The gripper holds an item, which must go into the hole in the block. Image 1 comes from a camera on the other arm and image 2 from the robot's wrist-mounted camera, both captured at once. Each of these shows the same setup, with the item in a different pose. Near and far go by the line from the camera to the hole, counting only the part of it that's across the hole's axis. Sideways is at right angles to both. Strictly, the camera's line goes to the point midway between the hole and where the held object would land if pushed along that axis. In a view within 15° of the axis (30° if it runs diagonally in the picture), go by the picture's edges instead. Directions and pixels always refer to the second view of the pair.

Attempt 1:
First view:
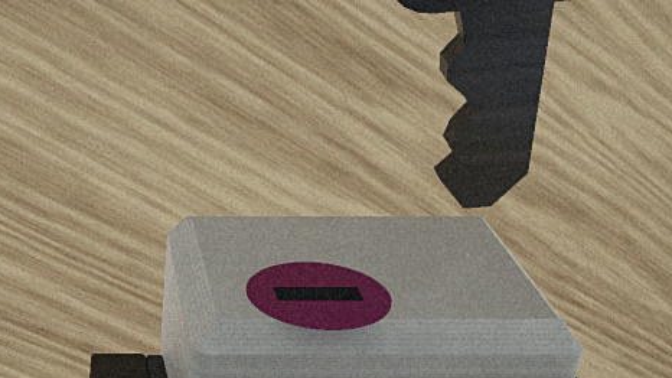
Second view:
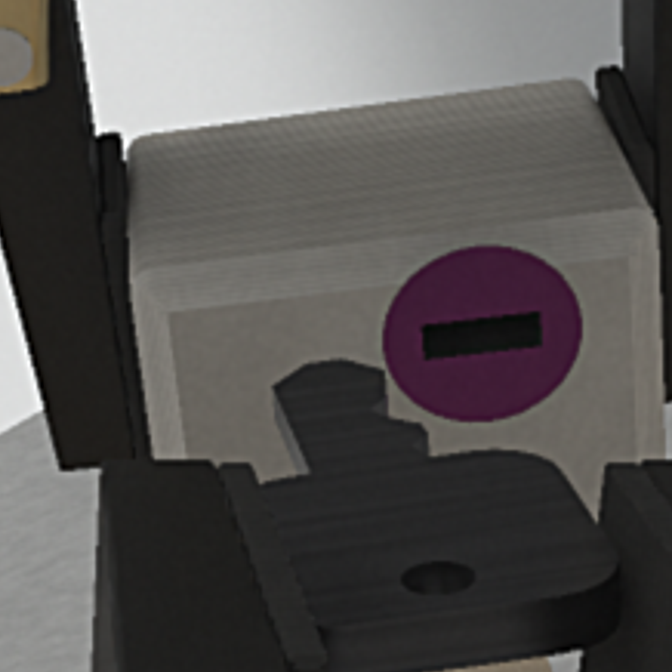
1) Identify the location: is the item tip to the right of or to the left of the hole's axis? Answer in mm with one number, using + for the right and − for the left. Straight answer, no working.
-11
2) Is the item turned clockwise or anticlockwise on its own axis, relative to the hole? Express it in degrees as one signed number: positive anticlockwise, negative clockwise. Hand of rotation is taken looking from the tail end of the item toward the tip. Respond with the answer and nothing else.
-1.2
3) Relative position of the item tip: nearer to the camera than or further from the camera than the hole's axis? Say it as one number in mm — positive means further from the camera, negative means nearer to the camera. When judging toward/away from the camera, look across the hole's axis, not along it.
-6
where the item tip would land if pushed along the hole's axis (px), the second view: (311, 302)

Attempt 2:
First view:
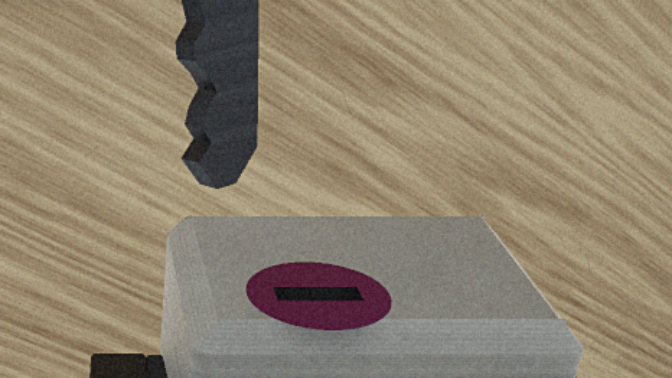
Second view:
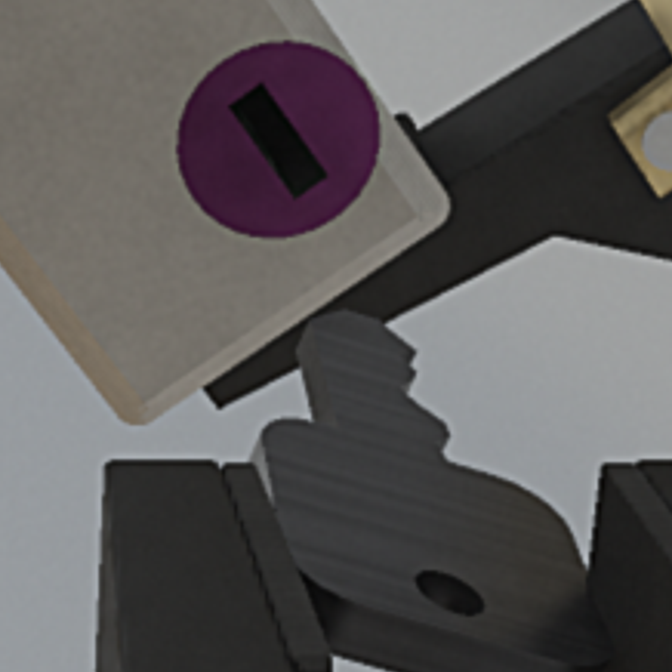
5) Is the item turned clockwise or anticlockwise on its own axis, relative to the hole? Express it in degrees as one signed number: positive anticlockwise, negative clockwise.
+35.6
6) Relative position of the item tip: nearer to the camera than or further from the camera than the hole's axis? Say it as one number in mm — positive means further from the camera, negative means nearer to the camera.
+10
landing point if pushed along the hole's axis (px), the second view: (325, 278)

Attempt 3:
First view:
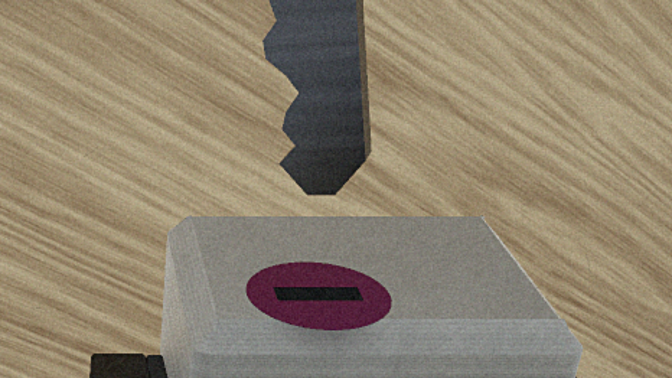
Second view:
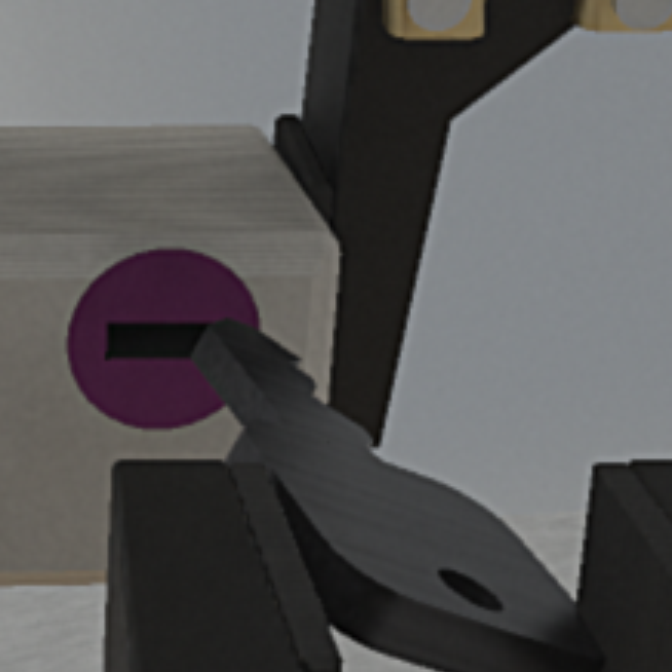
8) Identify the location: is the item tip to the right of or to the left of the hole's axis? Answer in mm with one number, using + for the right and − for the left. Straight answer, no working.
+4
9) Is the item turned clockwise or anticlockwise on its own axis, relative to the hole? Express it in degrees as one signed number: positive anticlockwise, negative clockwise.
-25.2
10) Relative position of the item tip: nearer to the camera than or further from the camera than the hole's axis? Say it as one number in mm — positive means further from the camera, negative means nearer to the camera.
-4
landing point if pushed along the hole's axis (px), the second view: (198, 269)
